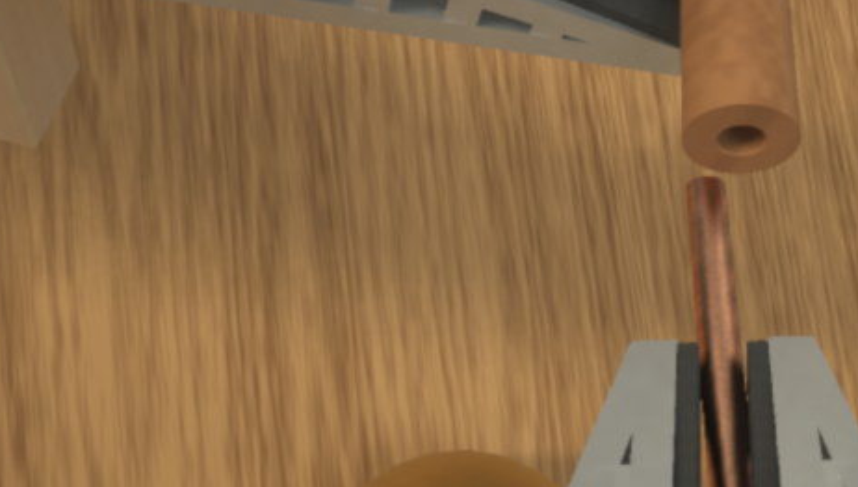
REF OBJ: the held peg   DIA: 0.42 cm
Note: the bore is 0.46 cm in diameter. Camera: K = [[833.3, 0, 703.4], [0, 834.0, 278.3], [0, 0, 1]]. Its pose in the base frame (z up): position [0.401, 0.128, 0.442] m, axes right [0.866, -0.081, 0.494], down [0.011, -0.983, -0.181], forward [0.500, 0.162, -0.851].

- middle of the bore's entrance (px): (741, 141)
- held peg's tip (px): (705, 184)
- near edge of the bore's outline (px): (741, 126)
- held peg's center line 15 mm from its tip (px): (716, 316)
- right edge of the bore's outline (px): (765, 140)
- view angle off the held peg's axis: 58°
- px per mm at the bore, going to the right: 10.3
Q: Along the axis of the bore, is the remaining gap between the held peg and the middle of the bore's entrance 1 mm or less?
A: yes
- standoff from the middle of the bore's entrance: 0.3 mm
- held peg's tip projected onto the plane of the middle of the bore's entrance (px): (705, 182)
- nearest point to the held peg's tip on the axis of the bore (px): (741, 143)
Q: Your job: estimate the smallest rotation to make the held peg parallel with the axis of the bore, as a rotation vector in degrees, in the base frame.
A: [1, -1, -3]
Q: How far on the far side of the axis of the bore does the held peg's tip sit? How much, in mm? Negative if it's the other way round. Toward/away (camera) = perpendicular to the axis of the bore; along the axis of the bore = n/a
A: 7.3
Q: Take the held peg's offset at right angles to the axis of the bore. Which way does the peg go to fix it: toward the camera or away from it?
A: Toward the camera, 7.3 mm.
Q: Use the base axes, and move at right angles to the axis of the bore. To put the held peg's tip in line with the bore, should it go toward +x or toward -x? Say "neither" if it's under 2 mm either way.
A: neither
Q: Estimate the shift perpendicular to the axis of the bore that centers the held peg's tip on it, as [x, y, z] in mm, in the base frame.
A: [-0.4, 1.8, 7.9]
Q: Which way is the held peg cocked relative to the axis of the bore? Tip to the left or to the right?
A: left
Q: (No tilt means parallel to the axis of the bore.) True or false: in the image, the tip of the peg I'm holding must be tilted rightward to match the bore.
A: True
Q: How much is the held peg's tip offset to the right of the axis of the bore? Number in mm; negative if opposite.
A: -3.7
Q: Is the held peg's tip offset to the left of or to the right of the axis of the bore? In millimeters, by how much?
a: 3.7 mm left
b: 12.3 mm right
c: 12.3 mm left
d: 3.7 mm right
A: a
